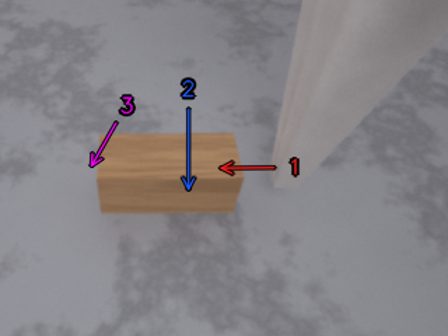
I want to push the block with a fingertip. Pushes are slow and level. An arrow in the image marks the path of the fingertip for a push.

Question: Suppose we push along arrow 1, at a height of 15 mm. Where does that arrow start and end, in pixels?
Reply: From (274, 167) to (221, 168)

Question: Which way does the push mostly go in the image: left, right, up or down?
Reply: left

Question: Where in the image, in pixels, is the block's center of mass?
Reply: (166, 173)

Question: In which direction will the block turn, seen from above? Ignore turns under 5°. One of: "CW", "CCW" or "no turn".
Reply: no turn
